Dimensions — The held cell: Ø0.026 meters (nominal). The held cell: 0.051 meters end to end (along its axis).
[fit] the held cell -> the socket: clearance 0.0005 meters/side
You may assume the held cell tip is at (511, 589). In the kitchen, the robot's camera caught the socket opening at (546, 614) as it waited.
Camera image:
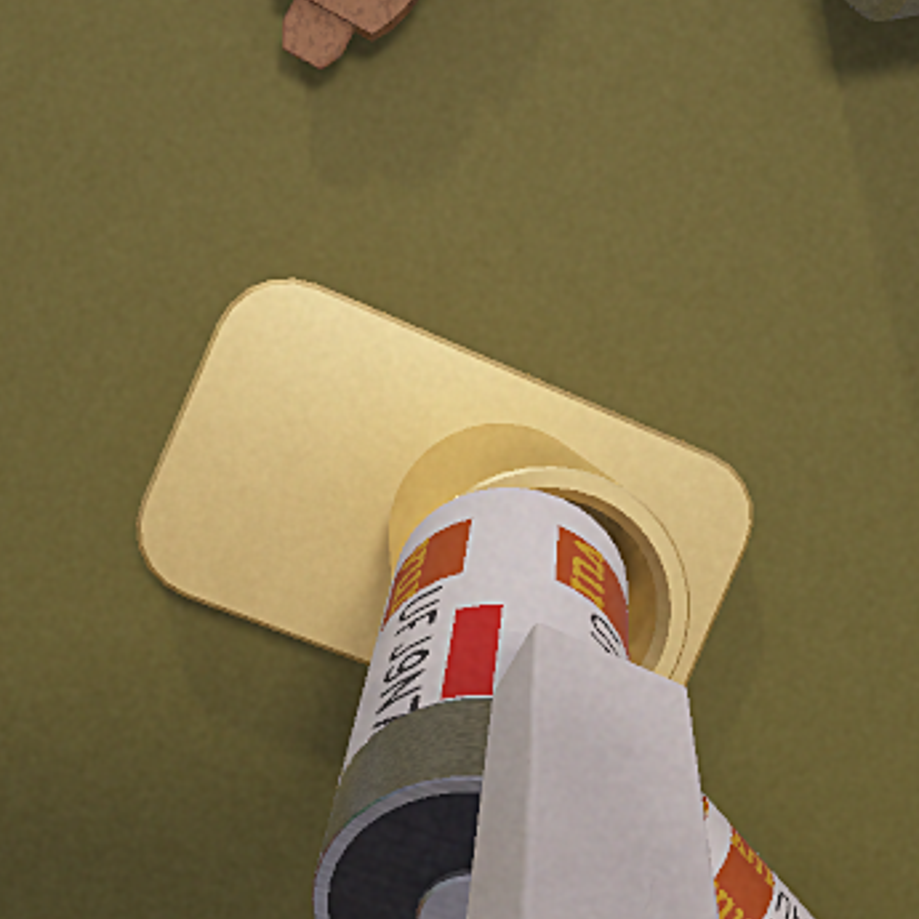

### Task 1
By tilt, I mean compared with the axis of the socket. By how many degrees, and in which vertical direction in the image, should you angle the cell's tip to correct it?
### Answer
19° down

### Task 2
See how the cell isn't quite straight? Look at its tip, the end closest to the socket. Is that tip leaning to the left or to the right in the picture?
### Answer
Right

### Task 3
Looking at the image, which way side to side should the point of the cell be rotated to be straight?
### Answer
Left

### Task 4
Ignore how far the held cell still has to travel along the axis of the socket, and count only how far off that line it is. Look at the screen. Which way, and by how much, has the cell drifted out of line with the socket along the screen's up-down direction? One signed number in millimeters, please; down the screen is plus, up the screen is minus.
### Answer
-4.0 mm

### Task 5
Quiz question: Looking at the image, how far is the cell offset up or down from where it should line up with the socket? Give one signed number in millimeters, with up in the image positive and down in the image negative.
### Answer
+4.0 mm

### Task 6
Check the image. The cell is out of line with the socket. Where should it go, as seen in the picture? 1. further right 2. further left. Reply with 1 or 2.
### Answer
1

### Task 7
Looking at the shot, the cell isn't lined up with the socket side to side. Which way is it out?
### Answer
Left

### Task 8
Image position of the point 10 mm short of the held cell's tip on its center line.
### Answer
(505, 638)

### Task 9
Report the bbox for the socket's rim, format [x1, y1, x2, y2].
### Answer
[429, 499, 659, 726]

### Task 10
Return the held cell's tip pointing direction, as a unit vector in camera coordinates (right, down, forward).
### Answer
[-0.02, -0.42, 0.91]

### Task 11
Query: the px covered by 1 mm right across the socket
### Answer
8.6

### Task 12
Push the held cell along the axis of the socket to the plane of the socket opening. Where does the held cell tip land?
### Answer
(507, 581)

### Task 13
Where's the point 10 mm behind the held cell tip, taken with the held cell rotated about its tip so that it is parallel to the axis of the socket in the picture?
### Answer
(520, 608)

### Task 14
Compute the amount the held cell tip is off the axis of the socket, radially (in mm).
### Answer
6.0
